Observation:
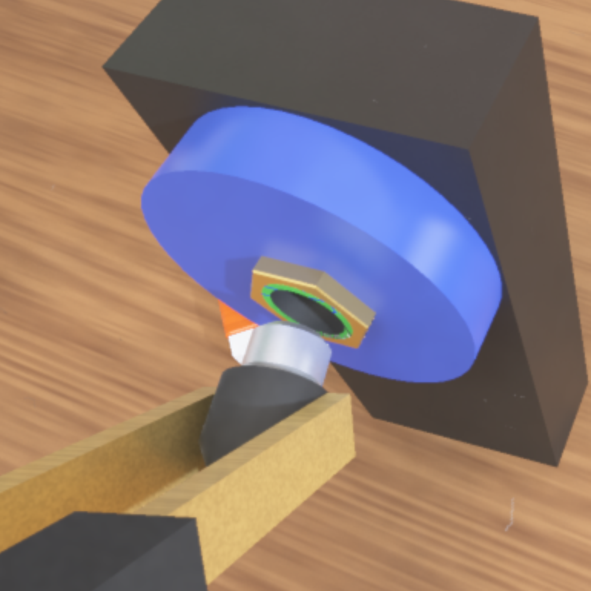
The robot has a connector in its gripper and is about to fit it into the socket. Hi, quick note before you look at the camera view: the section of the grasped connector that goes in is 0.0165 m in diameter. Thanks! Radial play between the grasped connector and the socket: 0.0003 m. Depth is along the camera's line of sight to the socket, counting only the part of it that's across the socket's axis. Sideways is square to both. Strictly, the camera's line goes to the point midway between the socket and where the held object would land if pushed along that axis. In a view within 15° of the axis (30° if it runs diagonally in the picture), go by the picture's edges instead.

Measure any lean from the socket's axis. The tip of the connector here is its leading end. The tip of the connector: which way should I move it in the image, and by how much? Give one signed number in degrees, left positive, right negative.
-11°
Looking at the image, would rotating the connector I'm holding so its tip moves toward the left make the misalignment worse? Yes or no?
Yes
